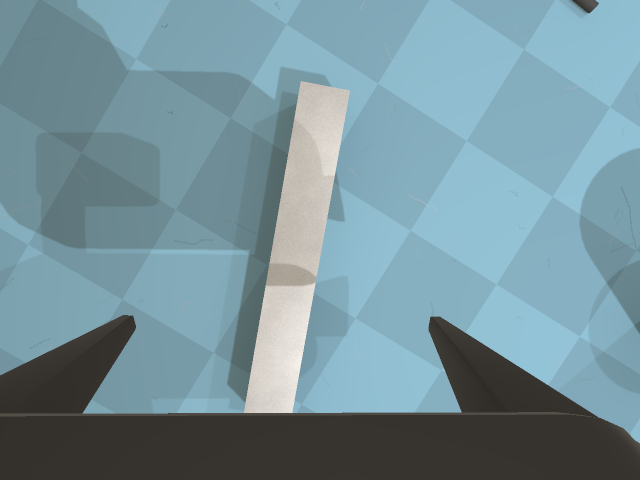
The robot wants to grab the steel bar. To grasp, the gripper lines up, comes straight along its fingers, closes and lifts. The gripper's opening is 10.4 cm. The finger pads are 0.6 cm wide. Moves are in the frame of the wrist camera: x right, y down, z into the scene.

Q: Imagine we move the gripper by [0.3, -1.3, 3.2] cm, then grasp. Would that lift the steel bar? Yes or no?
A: No

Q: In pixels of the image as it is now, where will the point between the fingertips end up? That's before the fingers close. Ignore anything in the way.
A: [297, 275]
